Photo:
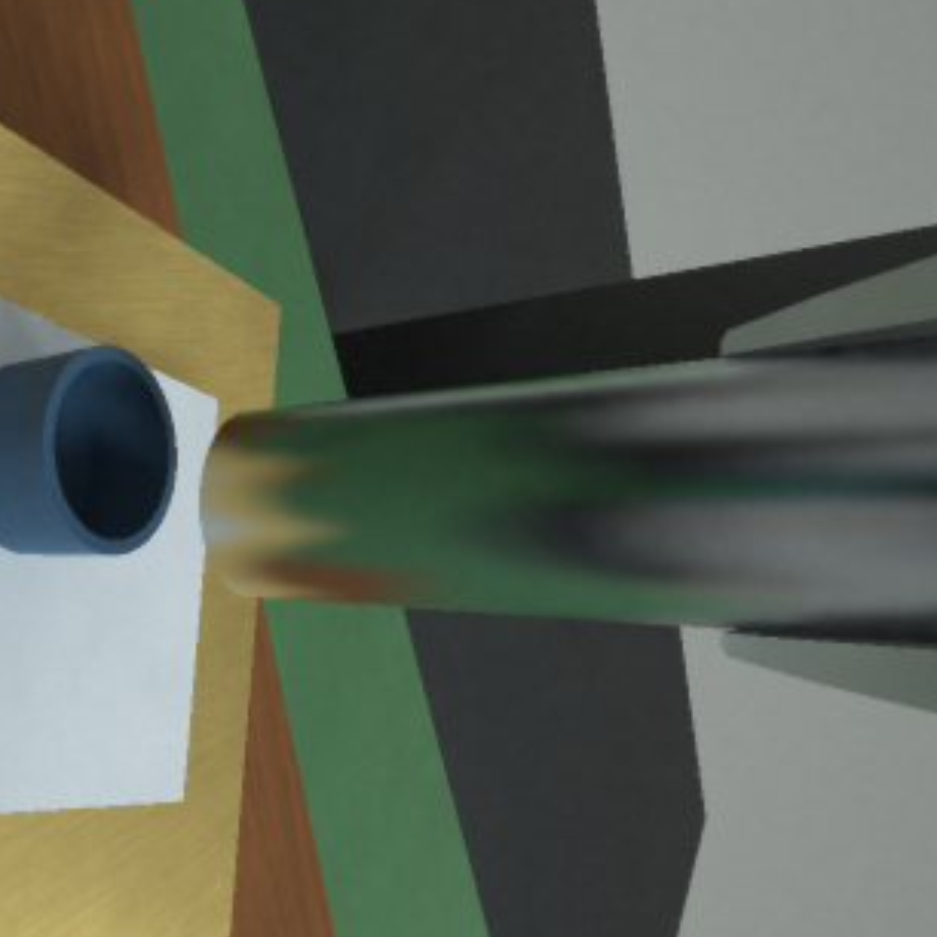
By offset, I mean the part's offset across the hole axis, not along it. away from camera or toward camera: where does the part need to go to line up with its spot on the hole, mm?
toward camera, 10.0 mm
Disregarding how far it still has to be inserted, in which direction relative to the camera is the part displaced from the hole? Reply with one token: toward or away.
away
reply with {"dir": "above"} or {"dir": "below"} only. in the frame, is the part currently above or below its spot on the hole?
{"dir": "below"}
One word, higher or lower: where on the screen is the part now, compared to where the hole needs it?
lower
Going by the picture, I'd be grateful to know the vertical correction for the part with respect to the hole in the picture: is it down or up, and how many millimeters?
Up, 10.3 mm
